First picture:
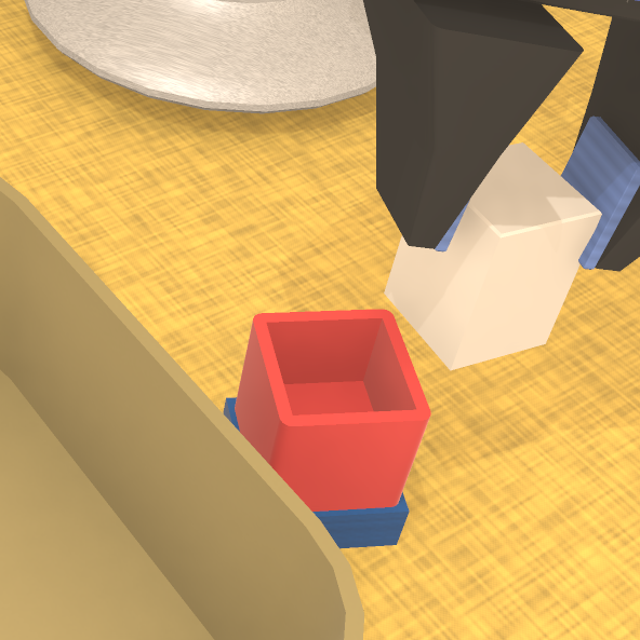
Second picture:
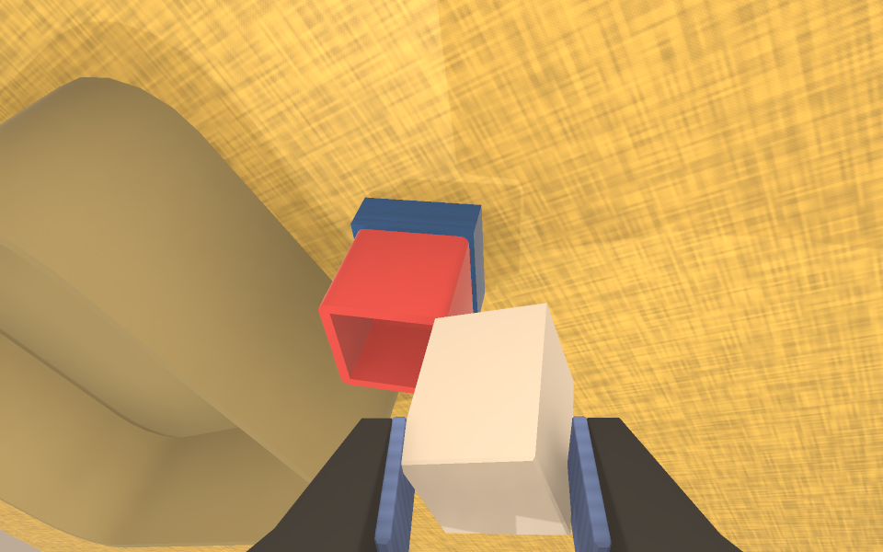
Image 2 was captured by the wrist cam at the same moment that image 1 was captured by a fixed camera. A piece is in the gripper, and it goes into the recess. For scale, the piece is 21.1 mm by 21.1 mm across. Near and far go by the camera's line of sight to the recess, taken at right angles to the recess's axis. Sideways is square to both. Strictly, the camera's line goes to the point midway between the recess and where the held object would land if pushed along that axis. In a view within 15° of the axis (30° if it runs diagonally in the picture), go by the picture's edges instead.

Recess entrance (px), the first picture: (339, 364)
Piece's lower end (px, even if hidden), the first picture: (463, 319)
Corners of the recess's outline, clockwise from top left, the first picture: (266, 322), (382, 318), (416, 409), (292, 415)
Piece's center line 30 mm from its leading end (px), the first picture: (511, 189)
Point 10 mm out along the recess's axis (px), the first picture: (350, 325)
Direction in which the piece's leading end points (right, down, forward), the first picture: [-0.10, 0.76, 0.64]
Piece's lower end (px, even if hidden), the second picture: (506, 348)
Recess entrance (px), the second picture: (388, 354)
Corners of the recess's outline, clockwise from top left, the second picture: (329, 313), (434, 325), (442, 391), (350, 378)
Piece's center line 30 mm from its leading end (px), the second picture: (485, 496)
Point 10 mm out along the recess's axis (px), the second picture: (374, 393)
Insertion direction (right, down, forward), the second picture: [0.22, -0.68, 0.70]
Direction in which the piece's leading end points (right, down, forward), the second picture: [0.19, -0.65, 0.74]
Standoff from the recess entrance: 2 mm
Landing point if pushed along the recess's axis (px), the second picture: (507, 342)
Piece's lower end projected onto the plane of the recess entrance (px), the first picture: (460, 325)
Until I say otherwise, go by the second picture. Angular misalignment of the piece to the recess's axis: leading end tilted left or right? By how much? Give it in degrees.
Left, 1.0 degrees
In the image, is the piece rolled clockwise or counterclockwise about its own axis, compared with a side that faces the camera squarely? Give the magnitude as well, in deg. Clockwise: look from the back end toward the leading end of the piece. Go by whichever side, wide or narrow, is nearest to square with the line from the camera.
Counterclockwise, 22.1 degrees
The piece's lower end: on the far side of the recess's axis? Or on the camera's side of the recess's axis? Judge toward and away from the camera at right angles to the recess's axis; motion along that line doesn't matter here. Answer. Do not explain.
Camera's side
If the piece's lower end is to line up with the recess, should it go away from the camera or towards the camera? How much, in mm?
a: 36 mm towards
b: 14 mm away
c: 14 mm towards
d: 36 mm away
b
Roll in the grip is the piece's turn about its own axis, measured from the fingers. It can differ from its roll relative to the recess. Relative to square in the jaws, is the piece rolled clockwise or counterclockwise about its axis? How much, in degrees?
Counterclockwise, 17.2 degrees
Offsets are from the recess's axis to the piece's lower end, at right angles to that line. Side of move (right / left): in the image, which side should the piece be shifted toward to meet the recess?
Left
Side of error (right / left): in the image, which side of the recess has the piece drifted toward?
Right
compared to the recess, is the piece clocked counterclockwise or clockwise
counterclockwise
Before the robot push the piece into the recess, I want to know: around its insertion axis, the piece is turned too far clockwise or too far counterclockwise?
Too far counterclockwise
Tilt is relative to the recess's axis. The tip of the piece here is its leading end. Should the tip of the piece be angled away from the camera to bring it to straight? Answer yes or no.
no
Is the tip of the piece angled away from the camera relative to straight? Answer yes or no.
yes
